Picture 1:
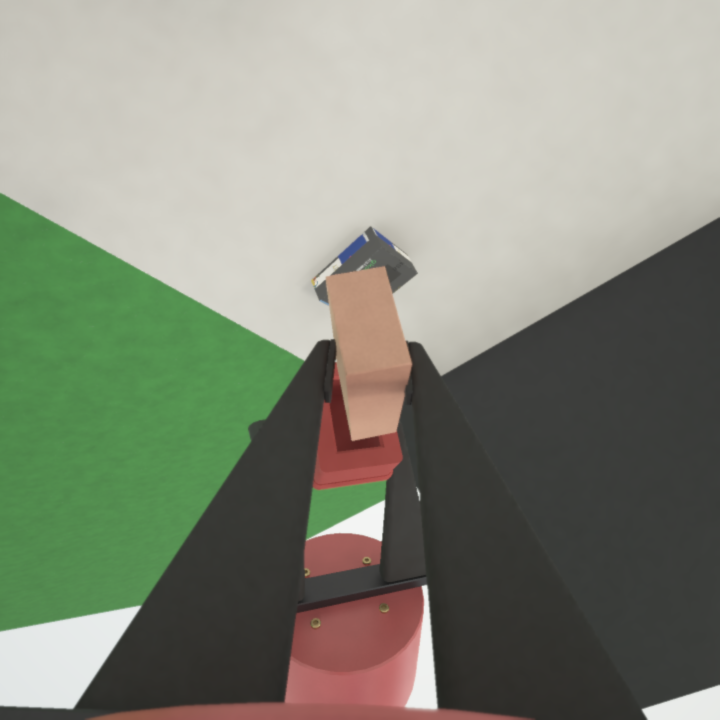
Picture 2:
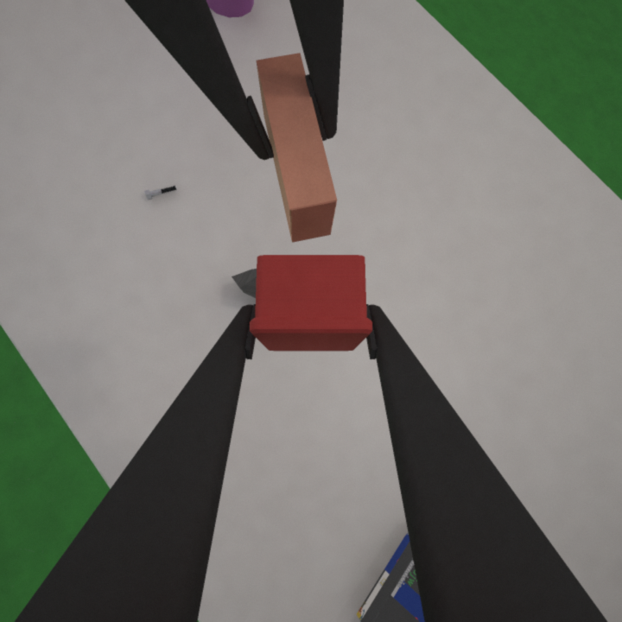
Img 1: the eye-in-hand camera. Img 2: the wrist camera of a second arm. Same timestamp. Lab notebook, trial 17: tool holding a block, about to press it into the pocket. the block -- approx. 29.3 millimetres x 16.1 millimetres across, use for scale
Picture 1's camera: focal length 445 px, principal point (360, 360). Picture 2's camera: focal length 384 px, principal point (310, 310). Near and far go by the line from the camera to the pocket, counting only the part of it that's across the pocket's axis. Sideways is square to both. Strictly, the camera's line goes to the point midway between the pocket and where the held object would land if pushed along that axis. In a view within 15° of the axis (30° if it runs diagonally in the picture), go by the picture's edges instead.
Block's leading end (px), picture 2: (312, 223)
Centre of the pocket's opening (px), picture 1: (352, 411)
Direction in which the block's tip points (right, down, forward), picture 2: [0.22, 0.96, -0.18]
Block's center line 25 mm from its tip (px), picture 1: (365, 371)
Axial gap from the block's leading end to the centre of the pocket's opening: 19.6 mm
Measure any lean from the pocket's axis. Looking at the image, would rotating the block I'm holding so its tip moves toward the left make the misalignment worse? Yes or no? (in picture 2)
No
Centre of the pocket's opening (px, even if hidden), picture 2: (310, 277)
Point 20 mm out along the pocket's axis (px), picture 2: (310, 226)
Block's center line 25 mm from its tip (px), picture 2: (298, 163)
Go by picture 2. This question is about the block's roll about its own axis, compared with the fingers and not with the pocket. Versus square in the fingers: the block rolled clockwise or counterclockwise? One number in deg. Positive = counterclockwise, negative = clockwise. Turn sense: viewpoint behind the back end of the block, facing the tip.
13
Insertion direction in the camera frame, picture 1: [-0.20, 0.47, 0.86]
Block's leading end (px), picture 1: (365, 398)
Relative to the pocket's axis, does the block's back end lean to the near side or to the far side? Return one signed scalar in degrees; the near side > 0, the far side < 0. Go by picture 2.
1
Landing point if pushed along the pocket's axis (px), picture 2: (312, 275)
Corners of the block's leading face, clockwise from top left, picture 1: (337, 367), (378, 359), (396, 432), (351, 441)
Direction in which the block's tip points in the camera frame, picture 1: [0.01, 0.43, 0.90]
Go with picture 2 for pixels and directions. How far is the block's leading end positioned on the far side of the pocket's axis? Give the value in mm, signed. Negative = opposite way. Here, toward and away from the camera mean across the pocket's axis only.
-2.8
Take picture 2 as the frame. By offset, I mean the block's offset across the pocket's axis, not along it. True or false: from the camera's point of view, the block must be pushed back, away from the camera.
True
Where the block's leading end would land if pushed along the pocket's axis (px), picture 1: (355, 417)
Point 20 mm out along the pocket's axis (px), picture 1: (362, 391)
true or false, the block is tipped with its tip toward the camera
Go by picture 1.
false
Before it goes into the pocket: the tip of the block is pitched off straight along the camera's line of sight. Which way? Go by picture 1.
Away from the lens
